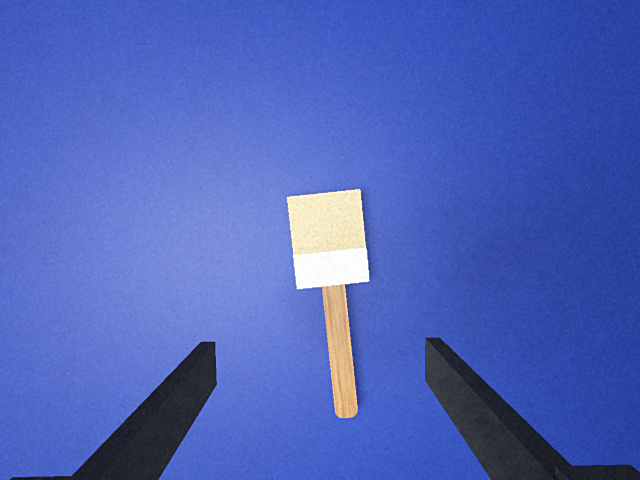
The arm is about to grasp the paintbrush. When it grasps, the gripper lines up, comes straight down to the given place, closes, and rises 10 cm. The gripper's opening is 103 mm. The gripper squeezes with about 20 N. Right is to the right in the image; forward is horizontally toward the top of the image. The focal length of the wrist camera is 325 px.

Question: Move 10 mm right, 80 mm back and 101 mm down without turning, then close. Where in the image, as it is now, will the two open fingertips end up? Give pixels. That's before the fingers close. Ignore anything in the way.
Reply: [268, 403] and [393, 400]

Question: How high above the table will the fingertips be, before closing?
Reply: 3 mm

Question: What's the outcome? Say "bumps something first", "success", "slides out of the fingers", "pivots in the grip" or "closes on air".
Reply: success

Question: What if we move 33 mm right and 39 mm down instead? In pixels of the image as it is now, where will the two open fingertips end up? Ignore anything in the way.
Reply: [289, 334] and [456, 331]

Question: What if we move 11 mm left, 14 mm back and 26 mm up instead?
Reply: [173, 420] and [417, 415]
